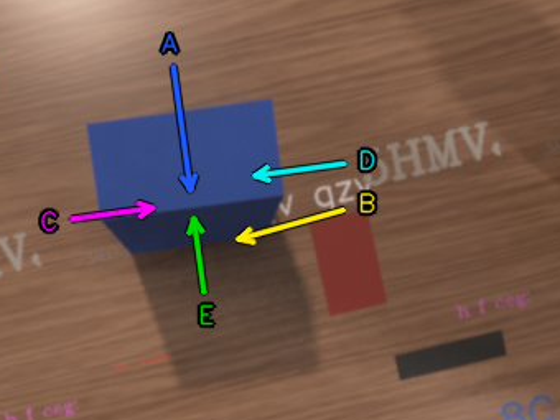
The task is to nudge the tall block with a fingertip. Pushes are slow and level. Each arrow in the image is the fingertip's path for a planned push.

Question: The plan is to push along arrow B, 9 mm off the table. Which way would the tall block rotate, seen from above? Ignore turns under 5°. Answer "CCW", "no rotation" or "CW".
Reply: CW
